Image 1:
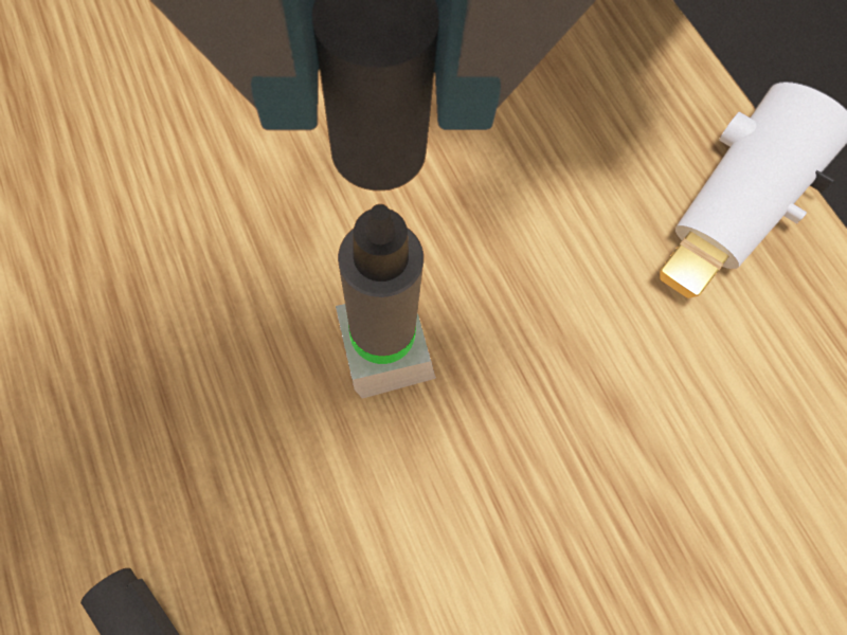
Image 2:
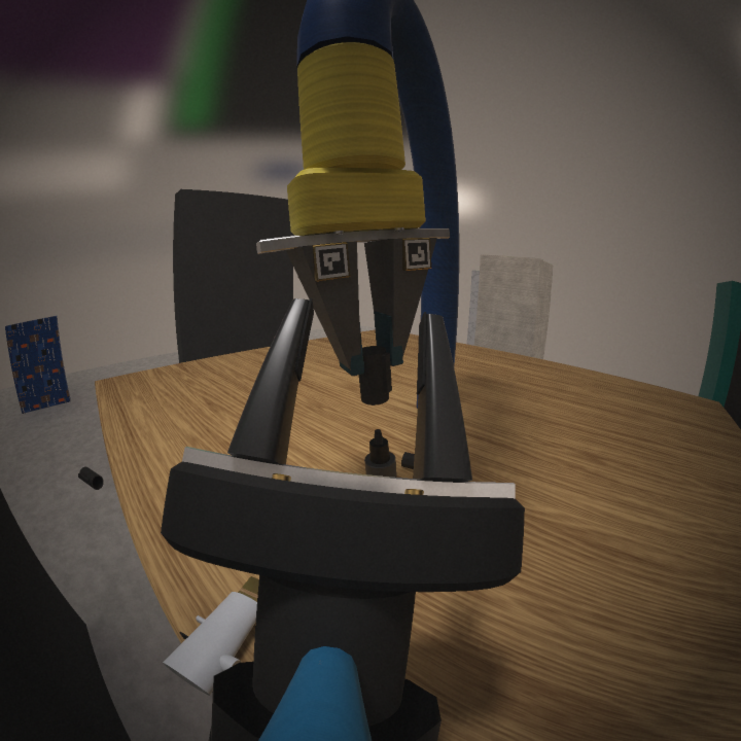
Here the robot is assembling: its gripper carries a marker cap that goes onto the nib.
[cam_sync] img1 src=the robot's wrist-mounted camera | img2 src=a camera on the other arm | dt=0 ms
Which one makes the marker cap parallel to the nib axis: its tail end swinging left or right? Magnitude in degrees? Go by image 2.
0°
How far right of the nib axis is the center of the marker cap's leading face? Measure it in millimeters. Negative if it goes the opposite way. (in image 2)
0
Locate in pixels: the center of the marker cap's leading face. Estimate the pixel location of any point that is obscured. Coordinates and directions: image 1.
(378, 150)
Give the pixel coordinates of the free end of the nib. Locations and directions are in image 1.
(380, 212)
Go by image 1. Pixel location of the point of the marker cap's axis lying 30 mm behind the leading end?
(376, 23)
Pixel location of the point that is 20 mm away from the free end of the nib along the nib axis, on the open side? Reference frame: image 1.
(378, 158)
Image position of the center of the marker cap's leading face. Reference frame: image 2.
(375, 399)
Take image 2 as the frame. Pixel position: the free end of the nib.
(377, 430)
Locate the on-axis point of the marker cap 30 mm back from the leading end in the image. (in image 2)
(371, 352)
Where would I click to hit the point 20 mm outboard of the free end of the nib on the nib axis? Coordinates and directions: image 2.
(375, 402)
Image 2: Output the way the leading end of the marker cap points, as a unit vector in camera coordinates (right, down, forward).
[0.08, 0.93, 0.36]
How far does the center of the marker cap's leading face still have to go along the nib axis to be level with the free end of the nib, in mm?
23 mm
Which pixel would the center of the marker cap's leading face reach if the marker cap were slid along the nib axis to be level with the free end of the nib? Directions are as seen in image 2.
(377, 430)
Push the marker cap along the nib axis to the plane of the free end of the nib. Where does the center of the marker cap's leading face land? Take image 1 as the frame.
(380, 212)
